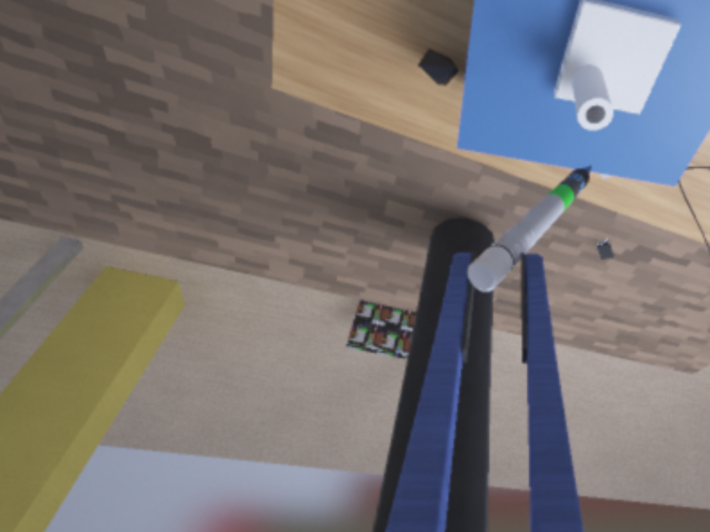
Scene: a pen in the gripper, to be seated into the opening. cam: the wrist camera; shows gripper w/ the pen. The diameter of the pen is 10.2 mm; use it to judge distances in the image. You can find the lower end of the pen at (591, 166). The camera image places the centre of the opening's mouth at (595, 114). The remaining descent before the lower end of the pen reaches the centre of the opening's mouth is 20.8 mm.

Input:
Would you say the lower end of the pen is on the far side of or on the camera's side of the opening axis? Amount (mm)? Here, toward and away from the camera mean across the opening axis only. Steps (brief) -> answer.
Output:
Leading end at (591, 166), opening at (595, 114)
Gap along the axis ≈ 20.8 mm
Pushed straight in, it lands at (587, 145)
Its miss has a component of 27.3 px away from the camera
Scale that way ≈ 1.49 px/mm
Offset = 27.3 / 1.49 = 18.3 mm
Final answer: 18.3 mm to the far side
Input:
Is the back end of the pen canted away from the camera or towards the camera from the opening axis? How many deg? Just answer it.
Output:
27° towards
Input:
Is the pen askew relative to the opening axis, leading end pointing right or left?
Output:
Right
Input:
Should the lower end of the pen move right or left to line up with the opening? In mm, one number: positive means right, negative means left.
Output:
8.2
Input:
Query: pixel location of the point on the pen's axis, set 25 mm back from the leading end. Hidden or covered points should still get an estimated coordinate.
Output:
(579, 178)
